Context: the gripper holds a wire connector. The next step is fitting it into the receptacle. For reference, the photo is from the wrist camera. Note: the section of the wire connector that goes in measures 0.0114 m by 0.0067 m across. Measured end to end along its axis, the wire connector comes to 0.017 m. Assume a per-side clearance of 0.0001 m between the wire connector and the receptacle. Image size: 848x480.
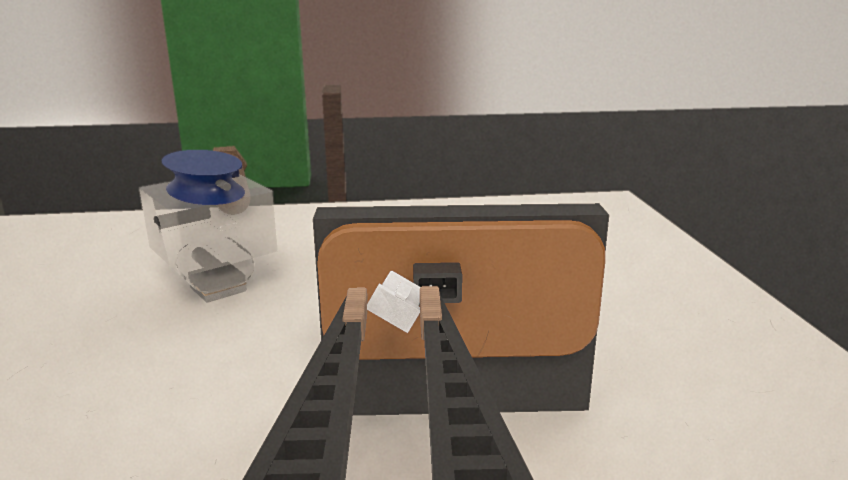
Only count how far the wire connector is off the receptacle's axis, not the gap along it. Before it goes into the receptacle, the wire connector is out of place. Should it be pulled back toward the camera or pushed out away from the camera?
Pushed out

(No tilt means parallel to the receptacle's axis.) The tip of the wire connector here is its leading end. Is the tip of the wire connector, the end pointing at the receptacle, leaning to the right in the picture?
Yes

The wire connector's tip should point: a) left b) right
a

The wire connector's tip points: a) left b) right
b

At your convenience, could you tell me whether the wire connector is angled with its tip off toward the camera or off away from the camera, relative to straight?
Away

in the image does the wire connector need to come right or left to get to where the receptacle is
right

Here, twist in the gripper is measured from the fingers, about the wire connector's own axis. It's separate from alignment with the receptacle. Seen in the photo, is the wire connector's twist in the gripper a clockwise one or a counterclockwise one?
It's a clockwise twist.

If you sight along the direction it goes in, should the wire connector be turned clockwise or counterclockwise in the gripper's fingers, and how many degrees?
Counterclockwise, 30 degrees

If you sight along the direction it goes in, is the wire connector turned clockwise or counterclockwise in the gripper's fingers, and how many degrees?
Clockwise, 30 degrees

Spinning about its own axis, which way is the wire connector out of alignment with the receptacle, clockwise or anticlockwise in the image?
It's out clockwise.

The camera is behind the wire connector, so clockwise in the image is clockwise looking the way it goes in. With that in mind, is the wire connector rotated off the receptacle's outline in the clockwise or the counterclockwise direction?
It's rotated off in the clockwise direction.
